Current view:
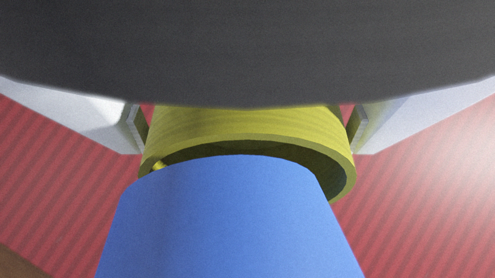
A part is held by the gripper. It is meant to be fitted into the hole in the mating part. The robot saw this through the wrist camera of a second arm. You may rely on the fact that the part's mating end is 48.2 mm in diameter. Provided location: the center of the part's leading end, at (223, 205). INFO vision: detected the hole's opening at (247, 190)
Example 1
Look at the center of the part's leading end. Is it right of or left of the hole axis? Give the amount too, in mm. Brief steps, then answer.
Leading end at (223, 205), hole at (247, 190)
Gap along the axis ≈ 4.7 mm
Pushed straight in, it lands at (224, 188)
Its miss has a component of 22.8 px left
Scale that way ≈ 3.77 px/mm
Offset = 22.8 / 3.77 = 6.0 mm
So: 6.0 mm left
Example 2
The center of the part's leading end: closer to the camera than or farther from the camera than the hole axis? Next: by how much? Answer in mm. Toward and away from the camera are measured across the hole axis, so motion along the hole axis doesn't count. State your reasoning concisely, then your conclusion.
Leading end at (223, 205), hole at (247, 190)
Gap along the axis ≈ 4.7 mm
Pushed straight in, it lands at (224, 188)
Its miss has a component of 1.7 px closer to the camera
Scale that way ≈ 1.42 px/mm
Offset = 1.7 / 1.42 = 1.2 mm
So: 1.2 mm closer
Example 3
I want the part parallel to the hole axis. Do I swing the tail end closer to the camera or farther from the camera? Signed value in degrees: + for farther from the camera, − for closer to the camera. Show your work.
Leading end at (223, 205)
10 mm back along its center line: (227, 247)
If it were straight, that would be at (221, 248)
The difference has a component of 0.4 px closer to the camera
At about 0.83 px/mm, that's 0.4 / 0.83 = 0.5 mm
Its tail end leans asin(0.5 / 10) = 3° that way, so its leading end points farther from the camera
So: 3
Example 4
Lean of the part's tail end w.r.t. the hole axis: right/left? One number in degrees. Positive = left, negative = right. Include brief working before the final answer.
Leading end at (223, 205)
10 mm back along its center line: (227, 247)
If it were straight, that would be at (221, 248)
The difference has a component of 5.6 px right
At about 4.32 px/mm, that's 5.6 / 4.32 = 1.3 mm
Its tail end leans asin(1.3 / 10) = 7° that way, so its leading end points left
So: -7
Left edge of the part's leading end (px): (124, 216)
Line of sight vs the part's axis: 69°
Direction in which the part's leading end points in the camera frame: [-0.13, -0.80, 0.58]
